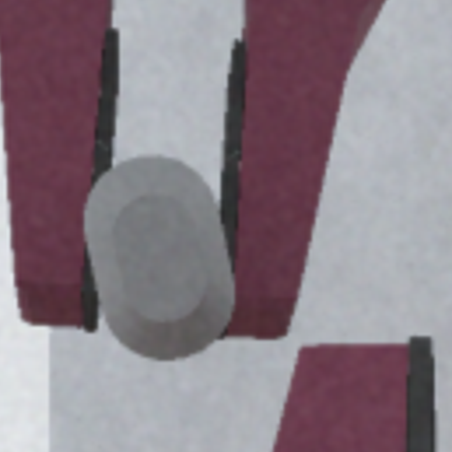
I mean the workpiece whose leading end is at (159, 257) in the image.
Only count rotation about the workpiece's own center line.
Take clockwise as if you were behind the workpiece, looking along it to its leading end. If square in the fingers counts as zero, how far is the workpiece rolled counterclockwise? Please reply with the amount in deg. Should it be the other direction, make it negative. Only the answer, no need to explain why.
-16

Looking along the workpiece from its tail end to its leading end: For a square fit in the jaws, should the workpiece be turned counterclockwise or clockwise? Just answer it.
Counterclockwise

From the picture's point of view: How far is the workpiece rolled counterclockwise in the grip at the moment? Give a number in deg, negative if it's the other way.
16

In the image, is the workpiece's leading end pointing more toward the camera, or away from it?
Toward

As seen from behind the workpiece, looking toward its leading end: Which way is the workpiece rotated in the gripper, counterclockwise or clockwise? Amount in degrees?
Clockwise, 16 deg
